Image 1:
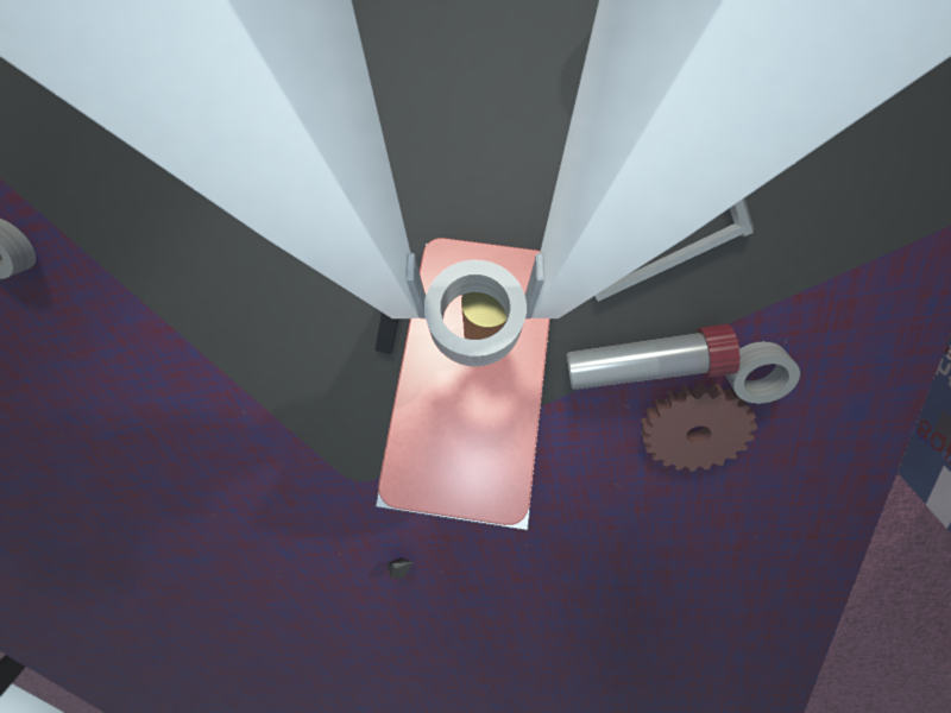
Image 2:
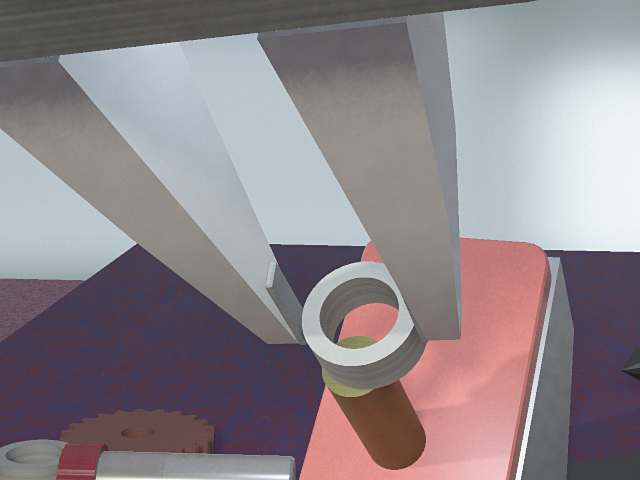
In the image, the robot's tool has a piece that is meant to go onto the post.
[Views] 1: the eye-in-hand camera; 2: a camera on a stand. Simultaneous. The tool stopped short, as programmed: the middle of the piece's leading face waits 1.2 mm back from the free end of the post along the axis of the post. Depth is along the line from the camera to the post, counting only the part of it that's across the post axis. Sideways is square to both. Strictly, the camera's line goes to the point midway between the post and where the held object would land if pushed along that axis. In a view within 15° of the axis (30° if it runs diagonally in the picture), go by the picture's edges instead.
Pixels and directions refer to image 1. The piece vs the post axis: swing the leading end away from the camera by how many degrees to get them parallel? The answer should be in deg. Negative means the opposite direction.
0
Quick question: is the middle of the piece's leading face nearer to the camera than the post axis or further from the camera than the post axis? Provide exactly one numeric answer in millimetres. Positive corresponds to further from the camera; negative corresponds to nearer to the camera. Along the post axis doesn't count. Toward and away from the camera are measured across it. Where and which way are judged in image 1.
-7
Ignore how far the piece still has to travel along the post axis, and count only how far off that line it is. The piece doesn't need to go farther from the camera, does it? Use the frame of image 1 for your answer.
Yes, it does.
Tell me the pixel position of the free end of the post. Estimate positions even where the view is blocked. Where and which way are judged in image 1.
(487, 301)
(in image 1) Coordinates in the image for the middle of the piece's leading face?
(475, 321)
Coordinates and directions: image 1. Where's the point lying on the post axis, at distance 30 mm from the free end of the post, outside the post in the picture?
(491, 254)
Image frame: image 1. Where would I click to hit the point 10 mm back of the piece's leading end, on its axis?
(475, 309)
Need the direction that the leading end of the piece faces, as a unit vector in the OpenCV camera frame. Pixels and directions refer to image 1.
[0.00, 0.25, 0.97]
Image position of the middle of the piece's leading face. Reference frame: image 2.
(371, 337)
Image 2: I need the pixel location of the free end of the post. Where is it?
(354, 365)
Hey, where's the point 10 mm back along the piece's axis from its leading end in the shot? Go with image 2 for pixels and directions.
(361, 317)
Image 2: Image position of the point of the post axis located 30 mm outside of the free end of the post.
(320, 304)
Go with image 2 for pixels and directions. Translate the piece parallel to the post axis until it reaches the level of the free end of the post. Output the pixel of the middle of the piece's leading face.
(372, 339)
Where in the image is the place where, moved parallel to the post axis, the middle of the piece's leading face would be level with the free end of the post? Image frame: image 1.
(475, 323)
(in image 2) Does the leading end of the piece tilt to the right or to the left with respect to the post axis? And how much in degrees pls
0°
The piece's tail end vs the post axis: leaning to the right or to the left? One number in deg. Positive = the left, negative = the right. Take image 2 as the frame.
0
